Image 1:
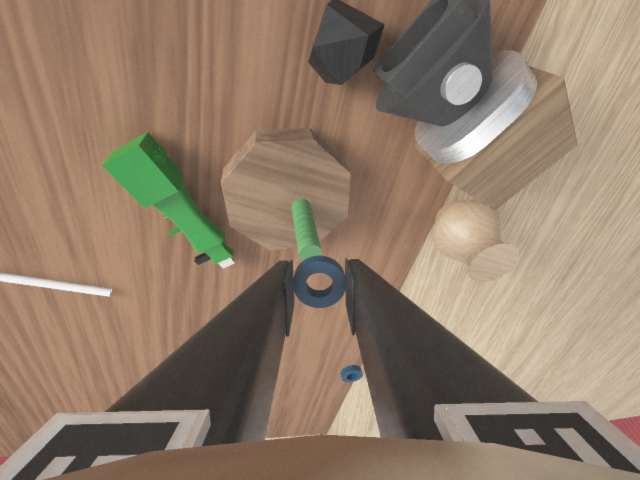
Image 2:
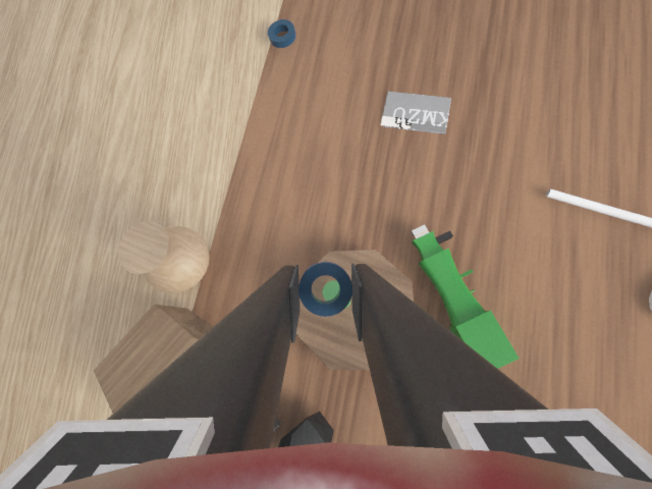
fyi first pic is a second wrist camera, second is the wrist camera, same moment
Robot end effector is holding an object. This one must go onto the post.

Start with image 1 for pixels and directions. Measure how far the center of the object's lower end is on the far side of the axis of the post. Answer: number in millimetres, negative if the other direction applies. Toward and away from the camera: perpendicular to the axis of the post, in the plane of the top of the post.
0.4
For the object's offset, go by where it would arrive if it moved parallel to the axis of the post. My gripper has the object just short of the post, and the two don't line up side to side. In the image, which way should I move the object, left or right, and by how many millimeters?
Left, 1.5 mm
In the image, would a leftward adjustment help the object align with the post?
Yes
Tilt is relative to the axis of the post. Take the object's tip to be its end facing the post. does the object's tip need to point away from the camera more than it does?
no
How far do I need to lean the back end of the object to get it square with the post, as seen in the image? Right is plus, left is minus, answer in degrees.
6°
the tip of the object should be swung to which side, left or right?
left
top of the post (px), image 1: (310, 253)
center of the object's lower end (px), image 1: (319, 278)
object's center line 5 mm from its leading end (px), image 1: (319, 285)
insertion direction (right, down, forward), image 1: [-0.15, -0.62, 0.77]
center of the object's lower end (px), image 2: (325, 287)
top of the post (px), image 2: (333, 292)
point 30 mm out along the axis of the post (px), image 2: (322, 280)
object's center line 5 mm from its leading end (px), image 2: (325, 289)
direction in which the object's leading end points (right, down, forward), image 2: [-0.02, -0.04, 1.00]
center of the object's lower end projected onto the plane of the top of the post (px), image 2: (330, 291)
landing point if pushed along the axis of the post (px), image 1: (314, 253)
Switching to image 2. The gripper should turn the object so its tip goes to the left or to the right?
So the tip goes to the right.
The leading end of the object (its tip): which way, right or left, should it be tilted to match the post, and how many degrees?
Right, 9°
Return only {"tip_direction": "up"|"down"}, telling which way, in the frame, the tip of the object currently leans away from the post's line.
{"tip_direction": "up"}
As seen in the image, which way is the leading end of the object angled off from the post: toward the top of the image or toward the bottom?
top
